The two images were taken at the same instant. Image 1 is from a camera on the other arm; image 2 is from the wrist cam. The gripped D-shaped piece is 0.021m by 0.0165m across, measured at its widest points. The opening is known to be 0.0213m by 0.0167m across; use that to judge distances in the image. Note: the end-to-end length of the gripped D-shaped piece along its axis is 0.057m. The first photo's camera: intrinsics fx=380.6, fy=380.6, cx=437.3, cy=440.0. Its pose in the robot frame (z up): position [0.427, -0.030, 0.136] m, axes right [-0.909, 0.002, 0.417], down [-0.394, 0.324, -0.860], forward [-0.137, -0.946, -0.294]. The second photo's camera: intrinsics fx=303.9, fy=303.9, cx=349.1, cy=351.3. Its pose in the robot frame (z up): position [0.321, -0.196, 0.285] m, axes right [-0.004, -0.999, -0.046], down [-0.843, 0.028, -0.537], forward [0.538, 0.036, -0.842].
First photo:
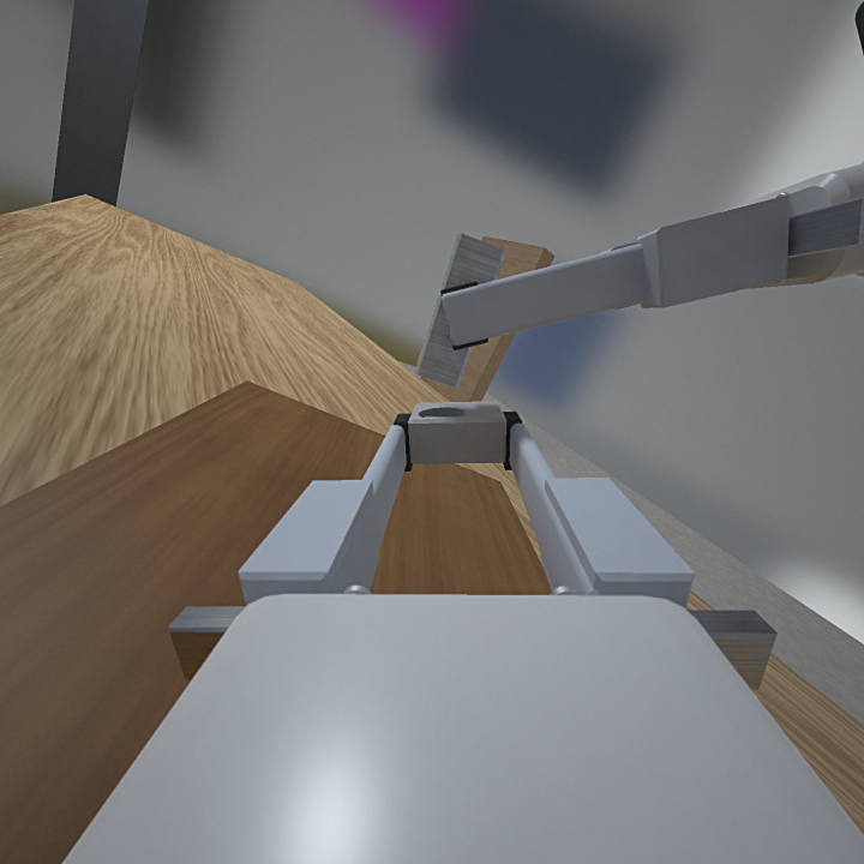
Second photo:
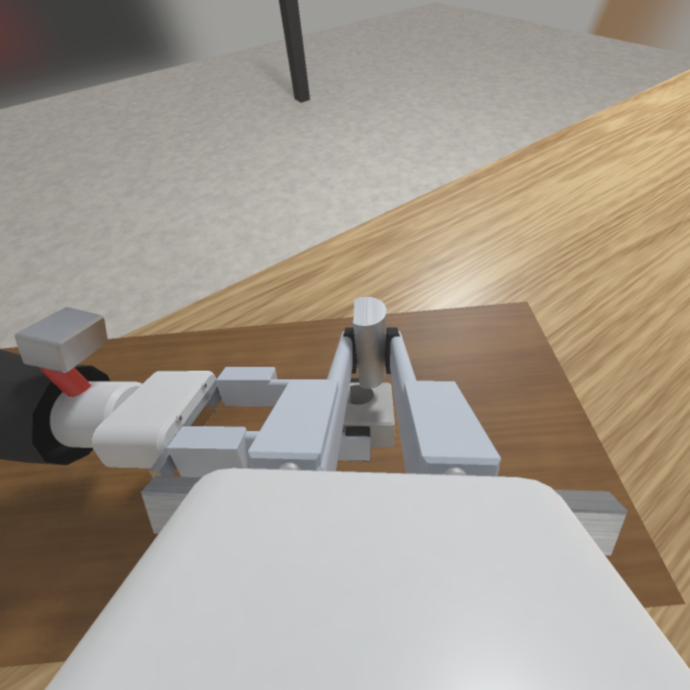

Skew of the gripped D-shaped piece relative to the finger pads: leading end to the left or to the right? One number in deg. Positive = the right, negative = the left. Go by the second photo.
+1

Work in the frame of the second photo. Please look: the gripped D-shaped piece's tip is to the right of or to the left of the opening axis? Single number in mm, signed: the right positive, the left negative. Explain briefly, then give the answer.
Leading end at [368, 375], opening at [358, 394]
Gap along the axis ≈ 14.2 mm
Pushed straight in, it lands at [369, 392]
Its miss has a component of 11.0 px to the right
Scale that way ≈ 1.49 px/mm
Offset = 11.0 / 1.49 = 7.4 mm
Answer: +7.4

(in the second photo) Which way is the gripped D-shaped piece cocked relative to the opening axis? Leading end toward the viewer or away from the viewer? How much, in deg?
Away, 20 degrees

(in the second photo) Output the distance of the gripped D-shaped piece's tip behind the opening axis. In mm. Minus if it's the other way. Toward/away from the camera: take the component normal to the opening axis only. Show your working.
The second photo: leading end at [368, 375], opening at [358, 394]
The first photo: leading end at [437, 378], opening at [442, 413]
Let g be the gap along the axis, d the offset away from the second photo's camera, and s the offset to the right in the second photo
s ≈ 7.4 mm
In the second photo it looks 12.1 mm out along the axis: 0.78 g + 0.63 d - 0.01 s = 12.1
In the first photo it looks -1.9 mm across the axis (right is positive): -1.0 d = -1.9
Solving: g = 14.1 mm, d = 1.9 mm
Answer: +1.9
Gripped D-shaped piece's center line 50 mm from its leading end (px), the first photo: [475, 262]
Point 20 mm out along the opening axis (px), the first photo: [440, 367]
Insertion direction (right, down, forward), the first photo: [0.03, 0.95, 0.32]
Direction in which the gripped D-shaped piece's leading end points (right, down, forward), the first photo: [-0.31, 0.89, 0.34]
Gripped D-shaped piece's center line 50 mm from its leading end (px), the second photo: [366, 320]
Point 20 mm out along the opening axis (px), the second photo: [357, 369]
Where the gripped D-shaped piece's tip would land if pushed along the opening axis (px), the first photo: [437, 409]
